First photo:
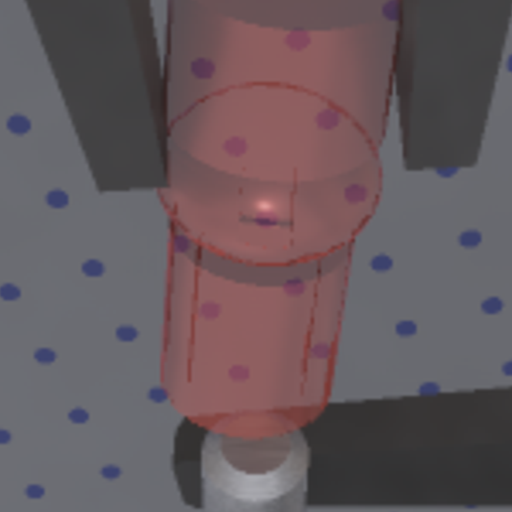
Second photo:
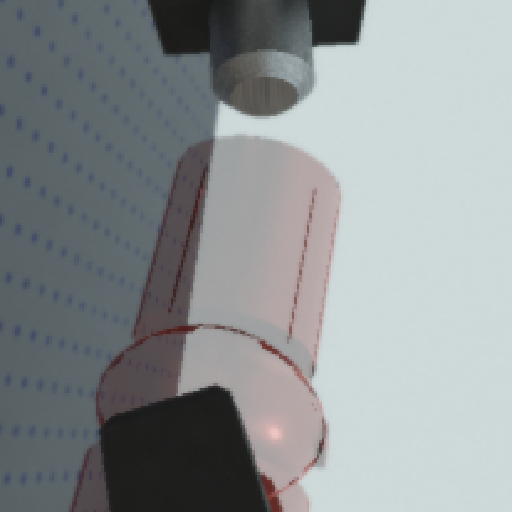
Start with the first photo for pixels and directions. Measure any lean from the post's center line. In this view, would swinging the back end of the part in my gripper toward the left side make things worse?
No
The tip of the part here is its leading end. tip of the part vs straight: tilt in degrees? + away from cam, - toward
-12°
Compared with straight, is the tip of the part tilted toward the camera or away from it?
The tip is tilted 12° toward the camera.
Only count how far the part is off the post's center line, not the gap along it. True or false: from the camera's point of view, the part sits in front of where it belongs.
False
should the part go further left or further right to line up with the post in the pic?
further right
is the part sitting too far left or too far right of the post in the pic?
too far left
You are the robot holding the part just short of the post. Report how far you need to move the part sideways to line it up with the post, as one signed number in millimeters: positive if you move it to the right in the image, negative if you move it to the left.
+1.2 mm
